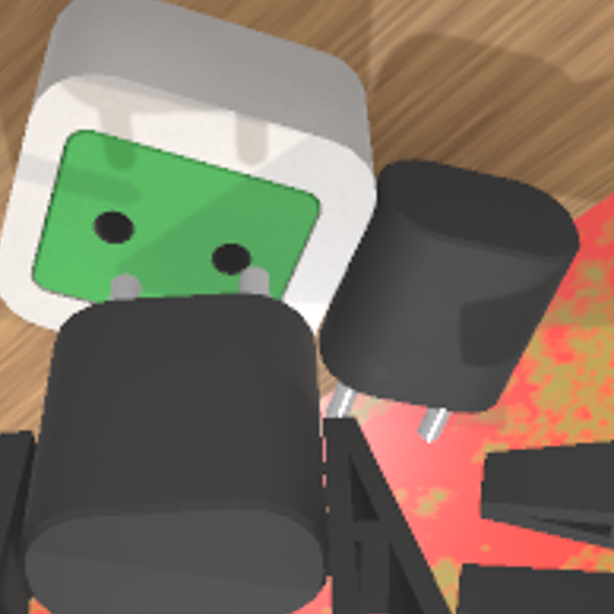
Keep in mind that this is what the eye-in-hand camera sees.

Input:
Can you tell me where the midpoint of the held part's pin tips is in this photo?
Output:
(190, 279)
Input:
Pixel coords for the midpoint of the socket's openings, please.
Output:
(173, 243)
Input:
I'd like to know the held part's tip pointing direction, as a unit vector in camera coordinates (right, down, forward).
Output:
[-0.03, -0.68, 0.73]
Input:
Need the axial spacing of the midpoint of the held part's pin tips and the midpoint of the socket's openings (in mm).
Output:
12 mm
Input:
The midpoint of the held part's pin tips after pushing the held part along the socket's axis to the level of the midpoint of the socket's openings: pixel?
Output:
(193, 230)
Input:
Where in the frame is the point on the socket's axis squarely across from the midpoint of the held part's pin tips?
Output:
(168, 292)
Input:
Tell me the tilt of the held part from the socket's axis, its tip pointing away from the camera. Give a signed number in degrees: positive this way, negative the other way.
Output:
-0.2
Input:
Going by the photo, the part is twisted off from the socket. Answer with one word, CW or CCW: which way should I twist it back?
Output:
CW
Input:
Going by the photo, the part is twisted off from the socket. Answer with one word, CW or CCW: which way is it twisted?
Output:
CCW
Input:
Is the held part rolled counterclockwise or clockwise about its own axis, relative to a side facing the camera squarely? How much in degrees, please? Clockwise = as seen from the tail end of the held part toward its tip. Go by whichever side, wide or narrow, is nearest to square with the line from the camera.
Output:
Counterclockwise, 8.2°
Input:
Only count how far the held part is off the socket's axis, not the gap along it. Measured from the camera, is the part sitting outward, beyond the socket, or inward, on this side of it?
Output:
Inward
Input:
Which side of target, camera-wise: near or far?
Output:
Near.
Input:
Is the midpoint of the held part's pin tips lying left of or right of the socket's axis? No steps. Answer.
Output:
Right
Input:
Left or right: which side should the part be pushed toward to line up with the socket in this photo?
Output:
left
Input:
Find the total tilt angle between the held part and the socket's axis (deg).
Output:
0.8°
